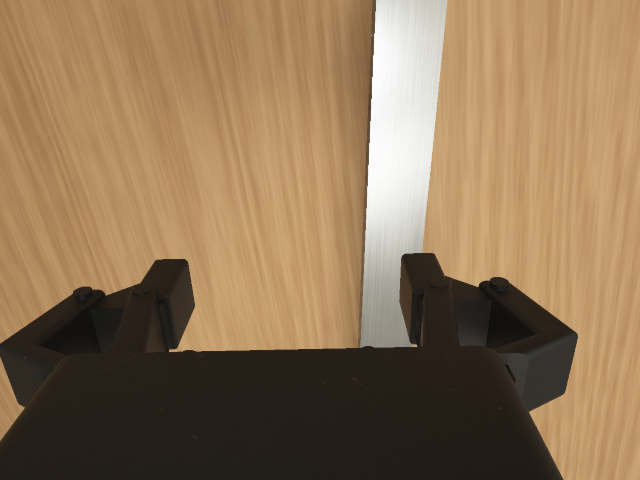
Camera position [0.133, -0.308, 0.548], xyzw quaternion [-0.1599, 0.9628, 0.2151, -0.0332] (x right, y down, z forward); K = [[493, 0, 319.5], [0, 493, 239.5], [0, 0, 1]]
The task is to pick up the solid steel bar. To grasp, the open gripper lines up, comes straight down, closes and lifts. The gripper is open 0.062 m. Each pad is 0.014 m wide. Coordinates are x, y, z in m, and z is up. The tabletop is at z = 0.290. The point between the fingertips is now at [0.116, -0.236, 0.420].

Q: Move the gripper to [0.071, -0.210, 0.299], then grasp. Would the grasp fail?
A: No.

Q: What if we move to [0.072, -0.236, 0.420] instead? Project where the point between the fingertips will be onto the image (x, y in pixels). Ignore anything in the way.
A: [433, 322]
